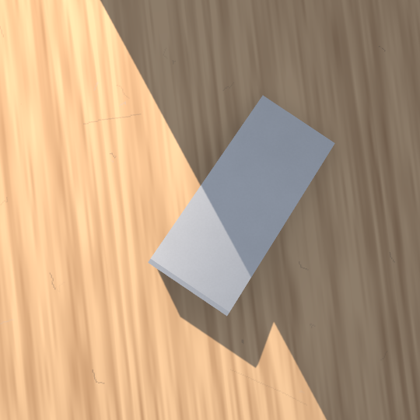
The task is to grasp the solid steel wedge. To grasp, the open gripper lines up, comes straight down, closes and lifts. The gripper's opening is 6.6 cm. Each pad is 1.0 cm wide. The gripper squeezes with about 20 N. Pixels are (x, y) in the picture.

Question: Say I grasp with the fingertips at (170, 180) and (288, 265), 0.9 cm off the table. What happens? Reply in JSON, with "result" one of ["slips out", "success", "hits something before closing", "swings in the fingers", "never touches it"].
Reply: {"result": "success"}
